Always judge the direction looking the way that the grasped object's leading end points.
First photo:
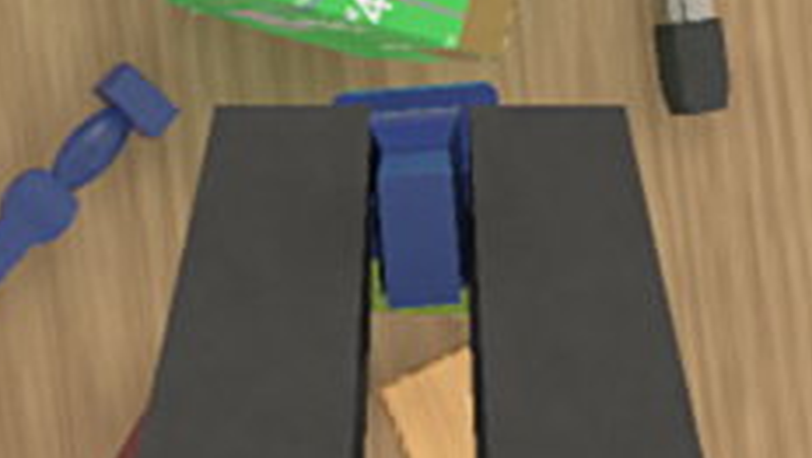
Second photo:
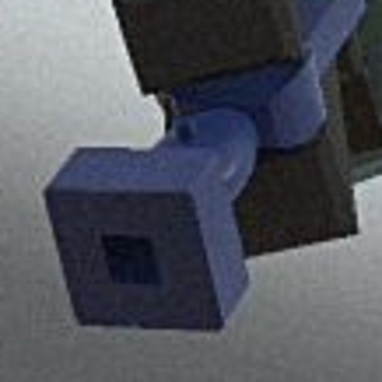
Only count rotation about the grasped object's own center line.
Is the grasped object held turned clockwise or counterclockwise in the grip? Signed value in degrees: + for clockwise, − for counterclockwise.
-4
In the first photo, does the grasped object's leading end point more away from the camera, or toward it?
away
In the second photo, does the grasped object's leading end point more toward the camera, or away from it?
toward
